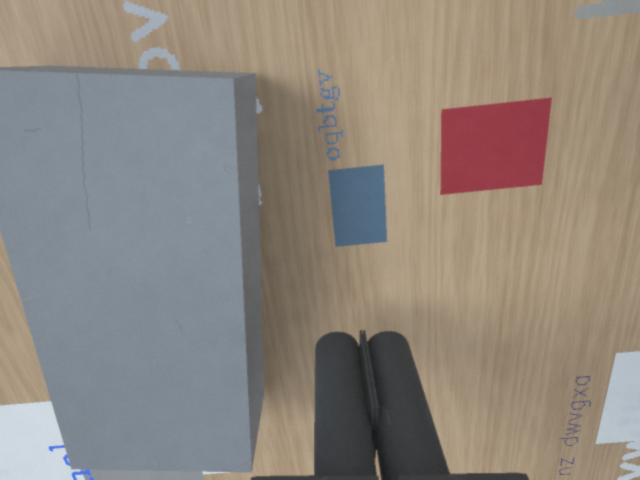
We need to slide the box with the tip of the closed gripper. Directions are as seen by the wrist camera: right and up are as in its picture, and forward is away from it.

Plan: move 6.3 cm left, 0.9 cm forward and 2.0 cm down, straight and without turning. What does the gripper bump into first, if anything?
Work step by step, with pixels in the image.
Path of the gripper's tip: (361, 357) to (158, 413)
Height above the table: 2.1 cm to 2.1 cm
After 2.1 cm, a finger hits the box at (245, 393).
Answer: The box
